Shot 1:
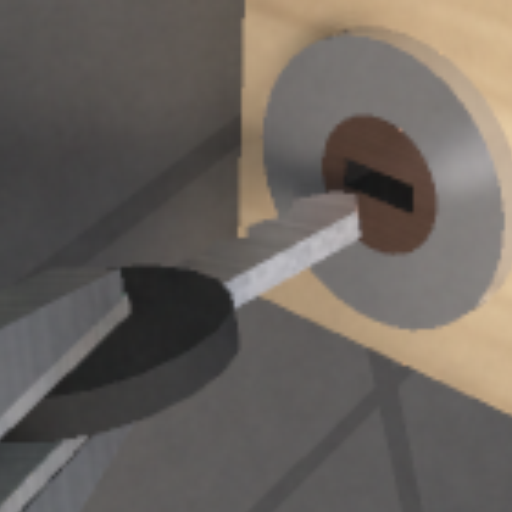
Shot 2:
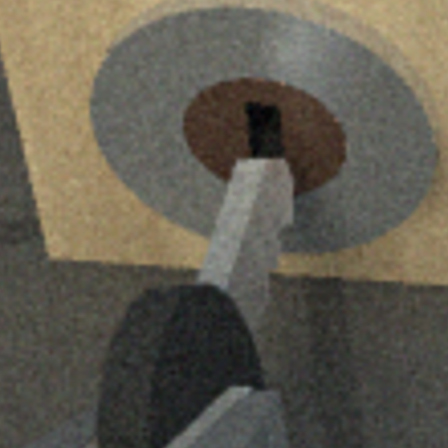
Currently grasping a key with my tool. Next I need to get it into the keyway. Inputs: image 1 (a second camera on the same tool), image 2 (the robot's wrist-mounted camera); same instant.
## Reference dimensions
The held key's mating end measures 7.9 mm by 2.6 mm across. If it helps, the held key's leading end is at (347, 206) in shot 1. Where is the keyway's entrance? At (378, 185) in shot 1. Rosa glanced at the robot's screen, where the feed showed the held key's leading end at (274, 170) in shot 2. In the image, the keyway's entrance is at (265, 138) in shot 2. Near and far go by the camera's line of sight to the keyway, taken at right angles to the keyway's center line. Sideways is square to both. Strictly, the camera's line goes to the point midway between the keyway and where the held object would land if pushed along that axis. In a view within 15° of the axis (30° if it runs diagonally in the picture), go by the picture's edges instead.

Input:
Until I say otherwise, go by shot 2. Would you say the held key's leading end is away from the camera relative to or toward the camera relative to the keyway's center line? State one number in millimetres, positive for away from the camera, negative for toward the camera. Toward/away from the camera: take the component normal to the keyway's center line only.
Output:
0.4
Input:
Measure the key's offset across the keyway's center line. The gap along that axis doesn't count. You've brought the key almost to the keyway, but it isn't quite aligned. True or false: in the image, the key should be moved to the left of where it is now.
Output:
True
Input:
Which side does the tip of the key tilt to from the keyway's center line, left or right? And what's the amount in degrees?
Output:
Left, 1 degree
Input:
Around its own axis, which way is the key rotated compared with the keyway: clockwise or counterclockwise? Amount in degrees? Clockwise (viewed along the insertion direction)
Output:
Counterclockwise, 12 degrees
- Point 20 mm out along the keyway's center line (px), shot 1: (216, 265)
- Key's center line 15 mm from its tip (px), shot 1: (226, 271)
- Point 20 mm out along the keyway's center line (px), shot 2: (206, 303)
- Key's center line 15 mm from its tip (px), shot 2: (235, 293)
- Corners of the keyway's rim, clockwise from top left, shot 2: (243, 101), (279, 103), (287, 173), (252, 171)
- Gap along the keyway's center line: 3.1 mm
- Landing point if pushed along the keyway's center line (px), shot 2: (282, 146)
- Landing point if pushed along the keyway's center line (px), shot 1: (370, 194)
